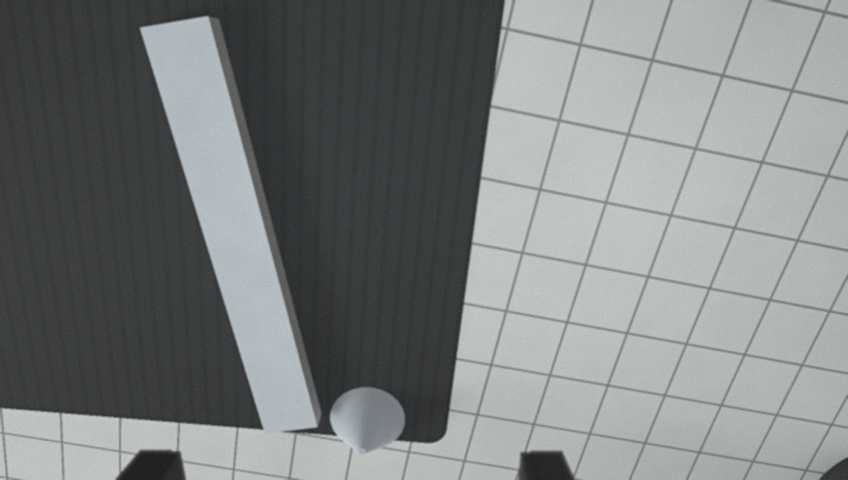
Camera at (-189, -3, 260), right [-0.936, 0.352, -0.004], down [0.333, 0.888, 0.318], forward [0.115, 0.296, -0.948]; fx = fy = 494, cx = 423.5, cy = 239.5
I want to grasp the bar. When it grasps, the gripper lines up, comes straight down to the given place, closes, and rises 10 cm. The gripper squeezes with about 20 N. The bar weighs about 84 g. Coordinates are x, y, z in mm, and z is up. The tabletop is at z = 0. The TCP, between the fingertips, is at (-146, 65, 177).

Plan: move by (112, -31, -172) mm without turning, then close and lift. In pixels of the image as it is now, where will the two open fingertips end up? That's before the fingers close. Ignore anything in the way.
(122, 247) and (249, 247)

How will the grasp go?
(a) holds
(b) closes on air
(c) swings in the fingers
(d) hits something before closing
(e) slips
d

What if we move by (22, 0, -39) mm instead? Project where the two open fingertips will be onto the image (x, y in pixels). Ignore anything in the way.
(180, 389) and (421, 390)

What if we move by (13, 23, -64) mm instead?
(269, 390) and (469, 390)

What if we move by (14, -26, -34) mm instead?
(149, 314) and (414, 315)

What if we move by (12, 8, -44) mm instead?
(230, 392) and (461, 393)

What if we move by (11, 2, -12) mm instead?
(170, 449) and (464, 450)

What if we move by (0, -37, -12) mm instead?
(126, 294) and (455, 294)
